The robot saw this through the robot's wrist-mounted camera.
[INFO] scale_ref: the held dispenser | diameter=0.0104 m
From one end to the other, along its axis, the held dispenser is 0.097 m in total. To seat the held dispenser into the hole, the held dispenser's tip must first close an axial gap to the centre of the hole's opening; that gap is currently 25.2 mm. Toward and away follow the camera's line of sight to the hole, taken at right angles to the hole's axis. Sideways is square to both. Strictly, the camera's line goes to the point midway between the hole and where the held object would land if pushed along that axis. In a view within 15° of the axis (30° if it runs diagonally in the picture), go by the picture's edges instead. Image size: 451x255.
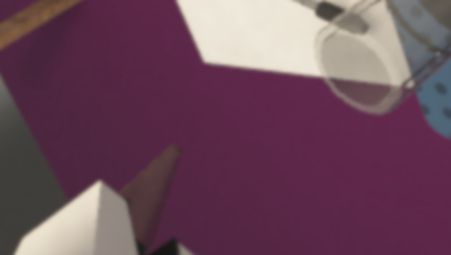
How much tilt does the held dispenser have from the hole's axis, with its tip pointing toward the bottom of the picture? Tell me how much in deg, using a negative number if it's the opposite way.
-19

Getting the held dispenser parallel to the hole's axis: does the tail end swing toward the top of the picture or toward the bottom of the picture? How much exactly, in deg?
up, 19°

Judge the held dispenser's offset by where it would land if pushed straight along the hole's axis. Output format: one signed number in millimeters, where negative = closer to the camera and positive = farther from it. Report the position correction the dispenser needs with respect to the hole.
-17

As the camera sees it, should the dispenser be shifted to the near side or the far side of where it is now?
the near side
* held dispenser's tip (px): (176, 147)
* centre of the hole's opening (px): (354, 70)
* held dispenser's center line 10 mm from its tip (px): (144, 198)
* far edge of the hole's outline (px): (333, 85)
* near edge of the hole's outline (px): (377, 54)
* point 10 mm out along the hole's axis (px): (312, 104)
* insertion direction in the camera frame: [0.77, -0.51, 0.39]
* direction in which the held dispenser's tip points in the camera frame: [0.55, -0.78, 0.29]
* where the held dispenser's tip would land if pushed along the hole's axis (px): (279, 70)
